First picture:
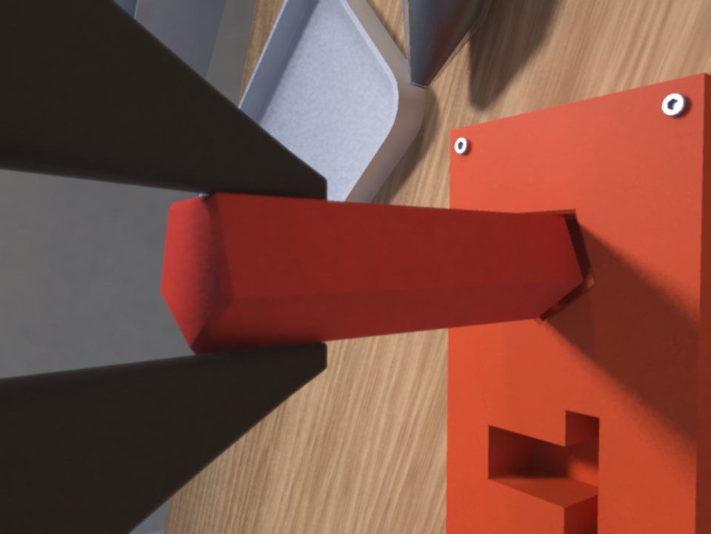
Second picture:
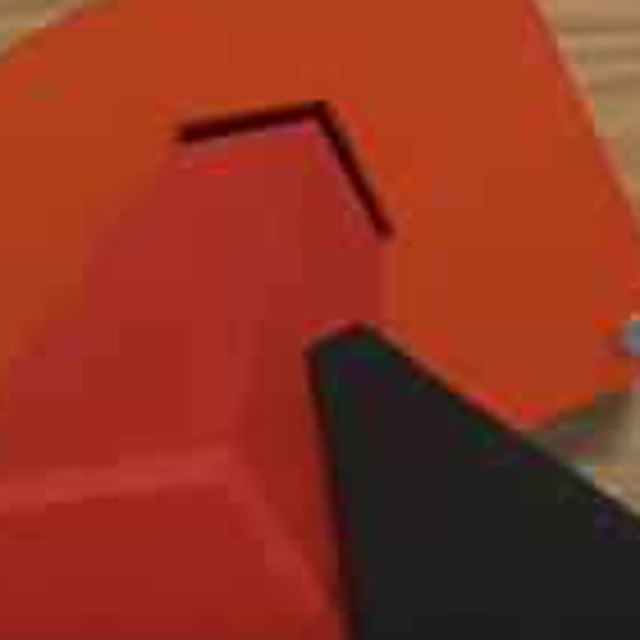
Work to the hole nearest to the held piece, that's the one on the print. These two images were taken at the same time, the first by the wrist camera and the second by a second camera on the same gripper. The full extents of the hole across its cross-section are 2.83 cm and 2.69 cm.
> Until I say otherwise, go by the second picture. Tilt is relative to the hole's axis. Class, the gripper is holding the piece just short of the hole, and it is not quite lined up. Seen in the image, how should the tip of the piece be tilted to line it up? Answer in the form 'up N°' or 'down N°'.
down 1.8°
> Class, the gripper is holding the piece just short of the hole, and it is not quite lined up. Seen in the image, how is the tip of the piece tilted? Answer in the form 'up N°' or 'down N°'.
up 1.8°
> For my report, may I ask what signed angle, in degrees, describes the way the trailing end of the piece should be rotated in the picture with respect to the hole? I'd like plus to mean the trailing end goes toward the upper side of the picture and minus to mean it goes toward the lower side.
+1.8°
